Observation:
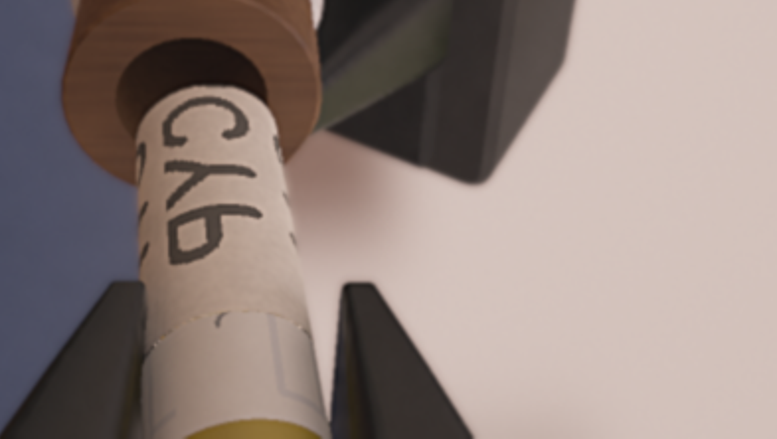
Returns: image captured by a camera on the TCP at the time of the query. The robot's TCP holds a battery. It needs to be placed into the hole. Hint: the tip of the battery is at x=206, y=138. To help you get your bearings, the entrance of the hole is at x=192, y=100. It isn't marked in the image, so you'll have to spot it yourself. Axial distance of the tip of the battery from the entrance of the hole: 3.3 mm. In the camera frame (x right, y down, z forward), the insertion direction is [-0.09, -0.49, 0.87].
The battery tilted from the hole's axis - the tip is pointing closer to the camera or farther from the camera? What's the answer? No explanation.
Closer
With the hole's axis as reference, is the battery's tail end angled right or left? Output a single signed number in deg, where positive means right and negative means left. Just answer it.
5.1
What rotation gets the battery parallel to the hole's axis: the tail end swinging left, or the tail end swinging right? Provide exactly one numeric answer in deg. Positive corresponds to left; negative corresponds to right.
5.1
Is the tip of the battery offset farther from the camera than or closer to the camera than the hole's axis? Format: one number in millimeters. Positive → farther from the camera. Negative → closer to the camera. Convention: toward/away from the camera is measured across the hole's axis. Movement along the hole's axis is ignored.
2.3
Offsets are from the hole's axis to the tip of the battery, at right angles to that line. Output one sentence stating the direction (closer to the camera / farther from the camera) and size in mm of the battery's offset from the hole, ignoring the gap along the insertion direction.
The battery is 2.3 mm farther from the camera.
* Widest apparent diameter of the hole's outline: 153 px
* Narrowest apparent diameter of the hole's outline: 122 px
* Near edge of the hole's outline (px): x=194, y=37
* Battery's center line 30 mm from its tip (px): x=231, y=384
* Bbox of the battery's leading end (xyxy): [136, 83, 275, 190]
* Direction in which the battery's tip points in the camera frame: [-0.18, -0.52, 0.83]
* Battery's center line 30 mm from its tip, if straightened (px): x=198, y=376
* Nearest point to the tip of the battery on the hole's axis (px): x=191, y=120
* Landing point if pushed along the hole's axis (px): x=207, y=118
